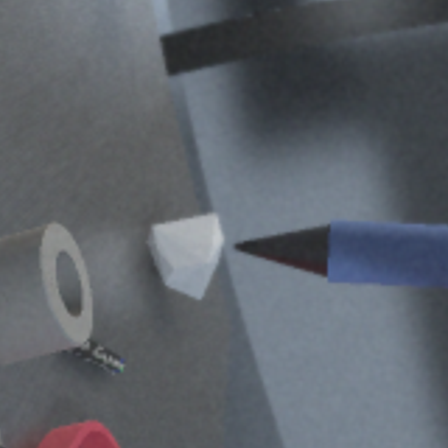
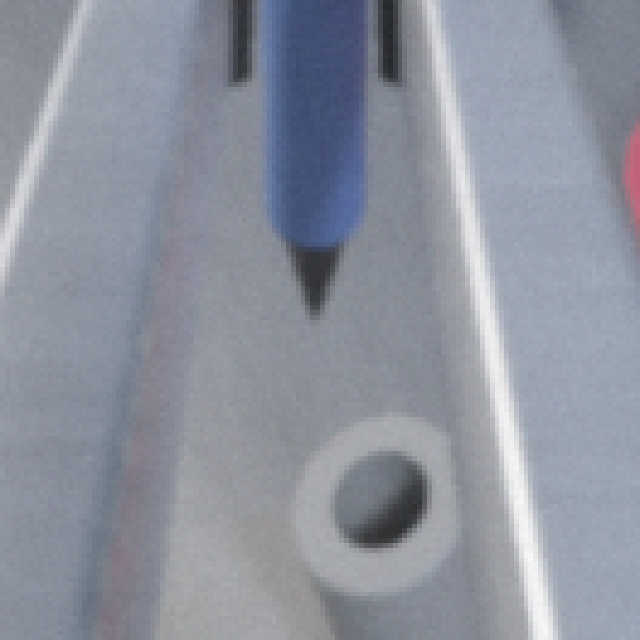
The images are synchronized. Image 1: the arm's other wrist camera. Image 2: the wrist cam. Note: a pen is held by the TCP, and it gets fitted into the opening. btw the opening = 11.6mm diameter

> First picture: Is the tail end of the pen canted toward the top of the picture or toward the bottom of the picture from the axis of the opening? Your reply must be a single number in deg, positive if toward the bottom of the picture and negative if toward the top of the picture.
15

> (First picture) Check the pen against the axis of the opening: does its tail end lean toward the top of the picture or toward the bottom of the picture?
down

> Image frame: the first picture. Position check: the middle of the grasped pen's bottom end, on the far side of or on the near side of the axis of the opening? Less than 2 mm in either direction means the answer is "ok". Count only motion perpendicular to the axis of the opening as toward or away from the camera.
ok

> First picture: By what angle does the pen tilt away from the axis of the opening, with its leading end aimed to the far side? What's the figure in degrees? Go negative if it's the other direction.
2

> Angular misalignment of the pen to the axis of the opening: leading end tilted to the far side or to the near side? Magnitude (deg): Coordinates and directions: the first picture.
2 deg to the far side
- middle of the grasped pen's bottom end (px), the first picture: (234, 246)
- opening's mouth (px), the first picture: (69, 283)
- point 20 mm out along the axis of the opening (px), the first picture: (177, 257)
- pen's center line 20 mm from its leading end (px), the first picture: (354, 252)
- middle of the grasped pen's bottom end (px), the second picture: (315, 314)
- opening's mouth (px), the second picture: (380, 499)
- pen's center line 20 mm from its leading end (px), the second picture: (315, 176)
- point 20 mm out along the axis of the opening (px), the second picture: (335, 379)
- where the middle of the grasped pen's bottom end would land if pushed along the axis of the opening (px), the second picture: (384, 497)
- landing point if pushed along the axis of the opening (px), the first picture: (70, 286)

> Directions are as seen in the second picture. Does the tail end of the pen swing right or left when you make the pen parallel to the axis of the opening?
left
